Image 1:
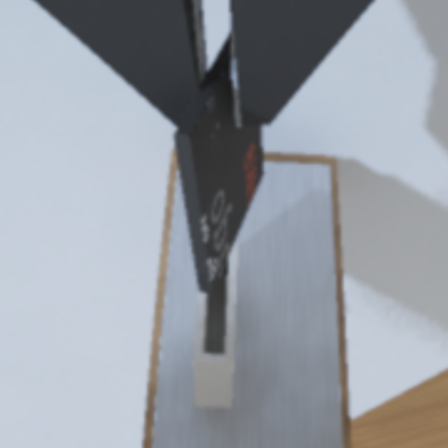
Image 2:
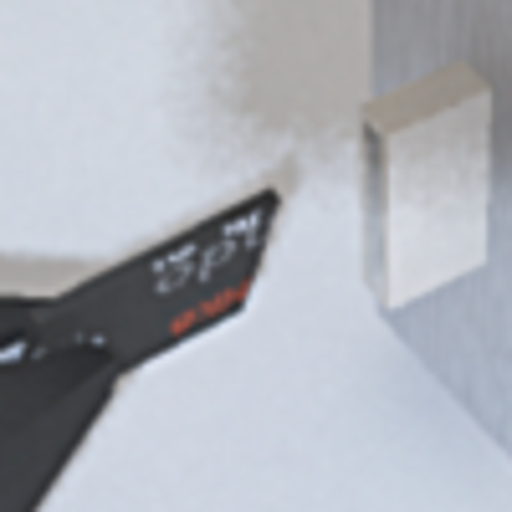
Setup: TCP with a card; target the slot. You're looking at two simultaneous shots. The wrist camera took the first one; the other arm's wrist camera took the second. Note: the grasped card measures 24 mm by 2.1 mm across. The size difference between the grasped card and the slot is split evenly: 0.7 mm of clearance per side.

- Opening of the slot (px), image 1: (217, 288)
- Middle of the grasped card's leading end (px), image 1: (233, 230)
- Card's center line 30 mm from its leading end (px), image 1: (218, 80)
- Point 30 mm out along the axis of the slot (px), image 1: (220, 153)
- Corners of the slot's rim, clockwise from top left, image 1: (209, 229), (230, 230), (225, 354), (202, 353)
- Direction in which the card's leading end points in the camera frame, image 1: [0.02, 0.47, 0.88]
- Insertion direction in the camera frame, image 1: [-0.07, 0.52, 0.85]
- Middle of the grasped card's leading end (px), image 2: (258, 250)
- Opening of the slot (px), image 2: (374, 211)
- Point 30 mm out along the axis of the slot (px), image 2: (148, 318)
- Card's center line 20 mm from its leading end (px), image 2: (113, 325)
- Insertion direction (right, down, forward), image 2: [0.84, -0.43, 0.33]
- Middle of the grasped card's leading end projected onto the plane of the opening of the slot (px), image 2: (363, 200)
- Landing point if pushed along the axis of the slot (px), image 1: (230, 289)
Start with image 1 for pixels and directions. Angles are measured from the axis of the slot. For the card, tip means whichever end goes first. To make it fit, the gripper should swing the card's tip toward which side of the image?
Left
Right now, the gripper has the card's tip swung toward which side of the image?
Right
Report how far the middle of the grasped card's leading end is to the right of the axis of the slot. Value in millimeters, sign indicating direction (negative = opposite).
2.2
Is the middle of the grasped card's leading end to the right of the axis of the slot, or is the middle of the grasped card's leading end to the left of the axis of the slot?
Right
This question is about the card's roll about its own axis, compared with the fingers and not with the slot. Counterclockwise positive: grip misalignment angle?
-17.1°
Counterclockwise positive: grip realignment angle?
+17.1°
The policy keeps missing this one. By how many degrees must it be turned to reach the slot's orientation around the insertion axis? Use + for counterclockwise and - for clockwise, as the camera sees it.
17.2°
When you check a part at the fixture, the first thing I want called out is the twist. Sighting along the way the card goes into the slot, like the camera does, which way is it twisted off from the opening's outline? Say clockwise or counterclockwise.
clockwise
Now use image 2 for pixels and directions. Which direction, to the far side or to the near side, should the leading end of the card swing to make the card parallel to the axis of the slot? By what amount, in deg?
Near side, 5.7°
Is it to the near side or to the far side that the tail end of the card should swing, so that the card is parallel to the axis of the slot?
Far side
